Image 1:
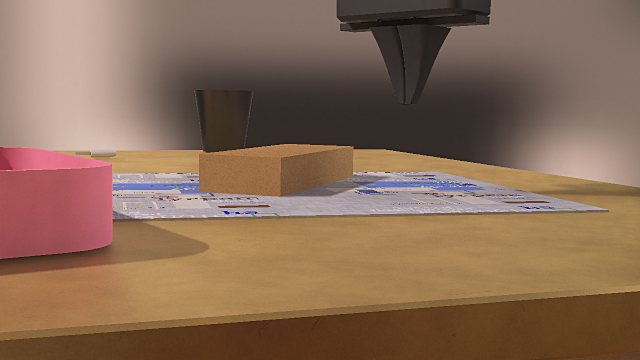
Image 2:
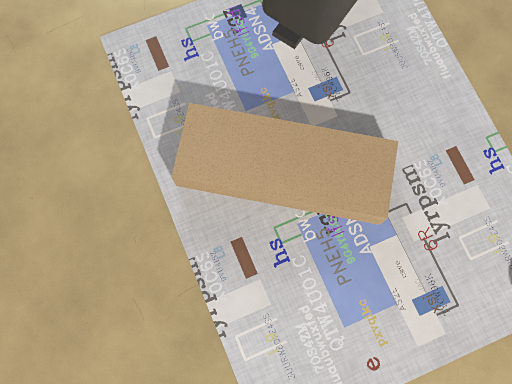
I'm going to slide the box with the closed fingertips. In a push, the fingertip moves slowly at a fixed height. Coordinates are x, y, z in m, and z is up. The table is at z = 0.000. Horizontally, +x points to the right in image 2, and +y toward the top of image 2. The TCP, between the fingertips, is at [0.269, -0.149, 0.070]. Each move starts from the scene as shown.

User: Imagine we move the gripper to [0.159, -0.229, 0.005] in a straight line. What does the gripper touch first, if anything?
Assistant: The box

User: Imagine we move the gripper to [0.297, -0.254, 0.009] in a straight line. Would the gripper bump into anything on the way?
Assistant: Yes.

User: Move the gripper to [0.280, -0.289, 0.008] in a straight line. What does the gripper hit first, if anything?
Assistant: The box
